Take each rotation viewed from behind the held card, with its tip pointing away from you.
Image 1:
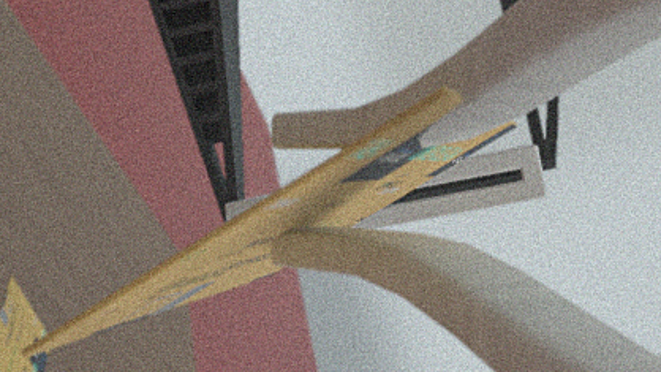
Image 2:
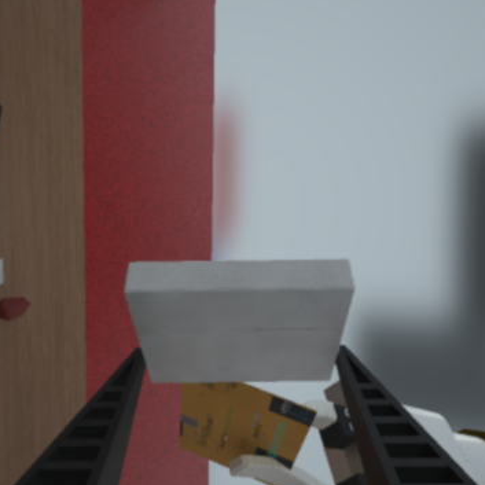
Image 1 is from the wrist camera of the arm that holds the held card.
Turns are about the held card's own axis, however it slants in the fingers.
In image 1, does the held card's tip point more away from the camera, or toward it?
Away
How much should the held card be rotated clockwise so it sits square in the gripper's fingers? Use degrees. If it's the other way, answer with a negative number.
31
